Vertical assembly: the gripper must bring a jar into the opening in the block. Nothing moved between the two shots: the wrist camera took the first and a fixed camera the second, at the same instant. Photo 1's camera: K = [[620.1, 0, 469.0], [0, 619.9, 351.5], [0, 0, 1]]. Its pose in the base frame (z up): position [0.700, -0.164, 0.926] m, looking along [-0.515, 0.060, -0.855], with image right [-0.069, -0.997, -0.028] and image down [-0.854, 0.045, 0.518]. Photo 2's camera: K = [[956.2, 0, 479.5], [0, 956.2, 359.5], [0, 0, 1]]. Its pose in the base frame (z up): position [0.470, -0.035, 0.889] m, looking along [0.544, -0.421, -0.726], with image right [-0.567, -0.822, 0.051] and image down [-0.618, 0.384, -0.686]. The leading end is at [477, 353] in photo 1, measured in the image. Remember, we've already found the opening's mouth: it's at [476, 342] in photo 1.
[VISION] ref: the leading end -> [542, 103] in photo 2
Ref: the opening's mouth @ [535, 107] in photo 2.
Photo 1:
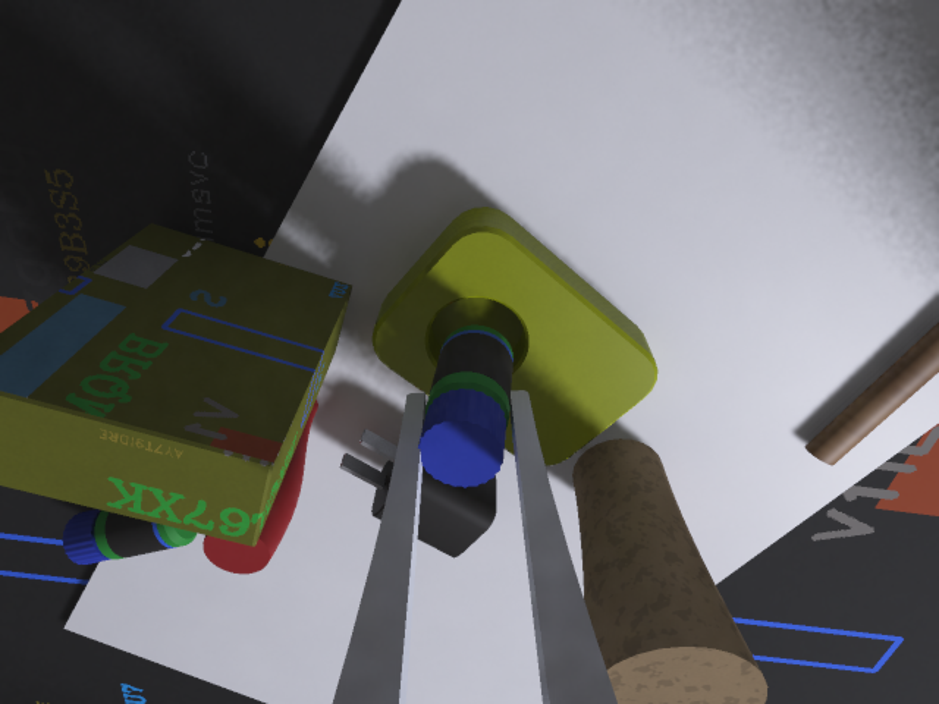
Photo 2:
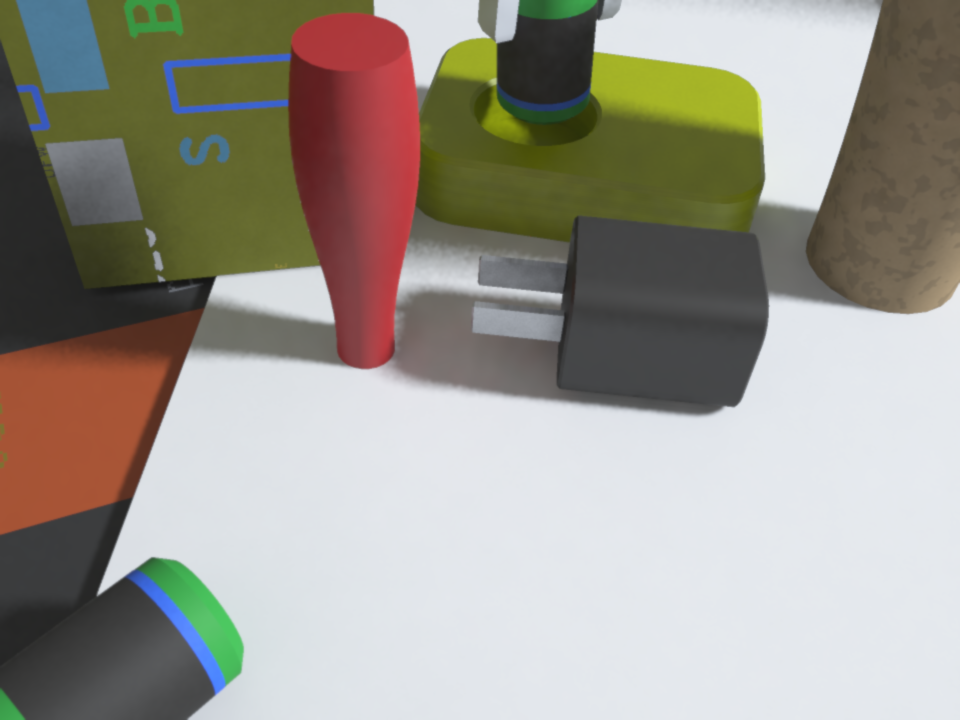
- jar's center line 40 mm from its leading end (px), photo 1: [462, 444]
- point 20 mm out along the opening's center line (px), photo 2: [545, 22]
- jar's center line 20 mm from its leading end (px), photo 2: [546, 17]
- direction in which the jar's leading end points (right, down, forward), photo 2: [0.01, 0.66, 0.75]
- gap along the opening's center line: 2 mm
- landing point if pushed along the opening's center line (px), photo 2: [541, 112]
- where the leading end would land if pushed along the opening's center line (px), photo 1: [477, 349]
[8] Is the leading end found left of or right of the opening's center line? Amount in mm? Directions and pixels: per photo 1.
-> 0 mm
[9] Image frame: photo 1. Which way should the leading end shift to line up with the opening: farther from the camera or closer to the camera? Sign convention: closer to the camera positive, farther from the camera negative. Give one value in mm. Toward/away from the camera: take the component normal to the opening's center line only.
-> 2
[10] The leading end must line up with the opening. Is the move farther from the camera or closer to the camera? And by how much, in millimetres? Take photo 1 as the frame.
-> closer, 2 mm
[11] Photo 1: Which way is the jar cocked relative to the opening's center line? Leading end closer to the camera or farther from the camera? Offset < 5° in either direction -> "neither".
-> neither
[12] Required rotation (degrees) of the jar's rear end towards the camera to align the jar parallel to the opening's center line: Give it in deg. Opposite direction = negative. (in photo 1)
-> 0
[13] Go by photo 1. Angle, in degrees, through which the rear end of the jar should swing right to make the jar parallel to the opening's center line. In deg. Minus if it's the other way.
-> 4
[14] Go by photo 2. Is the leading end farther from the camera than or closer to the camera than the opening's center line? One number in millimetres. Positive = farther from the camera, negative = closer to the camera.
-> -2
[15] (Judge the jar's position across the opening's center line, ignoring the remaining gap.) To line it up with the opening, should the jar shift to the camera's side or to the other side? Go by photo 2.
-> the other side
